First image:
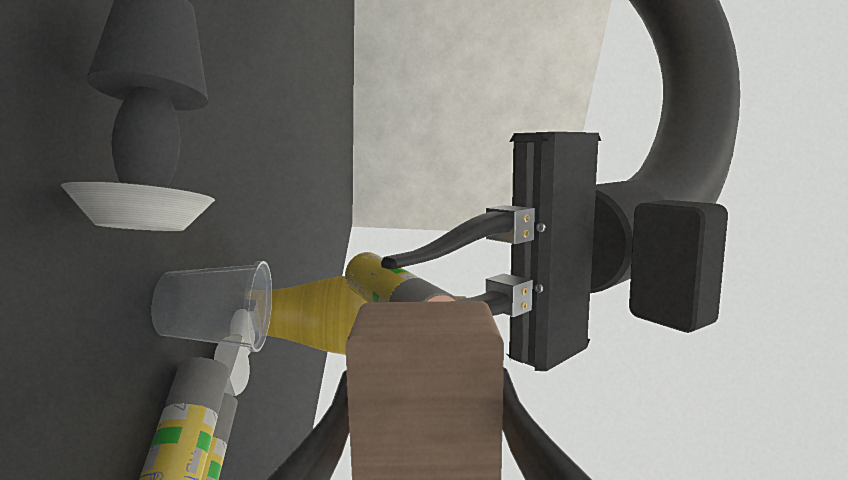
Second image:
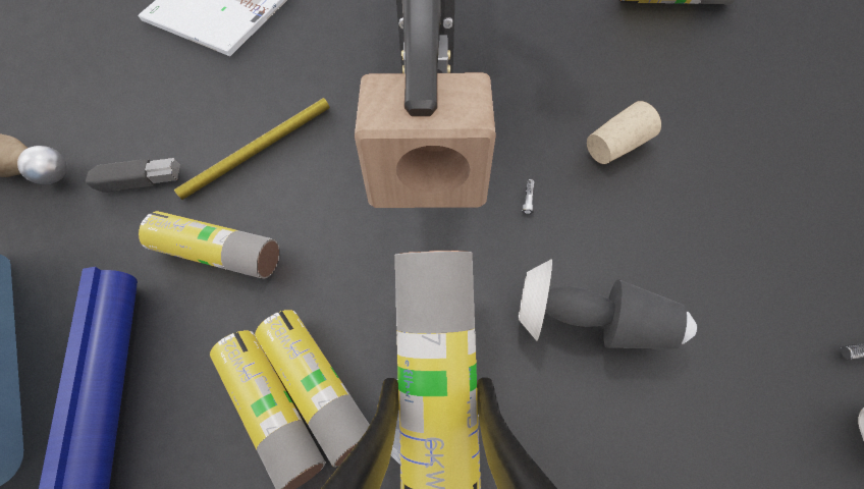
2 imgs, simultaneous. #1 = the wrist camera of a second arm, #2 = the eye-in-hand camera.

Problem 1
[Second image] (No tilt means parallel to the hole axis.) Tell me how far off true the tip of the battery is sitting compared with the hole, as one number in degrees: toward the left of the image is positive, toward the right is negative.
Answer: 1.7°
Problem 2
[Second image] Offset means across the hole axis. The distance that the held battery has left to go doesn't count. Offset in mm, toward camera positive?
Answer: 3 mm
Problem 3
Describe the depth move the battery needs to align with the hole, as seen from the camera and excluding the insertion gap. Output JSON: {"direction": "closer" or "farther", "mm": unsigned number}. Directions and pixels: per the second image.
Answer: {"direction": "farther", "mm": 3}
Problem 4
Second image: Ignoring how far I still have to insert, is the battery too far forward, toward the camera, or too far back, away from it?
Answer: It's too far forward.
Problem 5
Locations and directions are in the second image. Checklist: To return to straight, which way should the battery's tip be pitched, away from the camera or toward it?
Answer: The tip should be pitched 28.4° away from the camera.
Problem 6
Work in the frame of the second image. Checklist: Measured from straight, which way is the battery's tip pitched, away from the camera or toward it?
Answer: The tip is pitched 28.4° toward the camera.
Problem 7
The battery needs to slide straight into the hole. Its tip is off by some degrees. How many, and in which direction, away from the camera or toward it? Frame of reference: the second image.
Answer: 28.4 degrees, toward the camera.
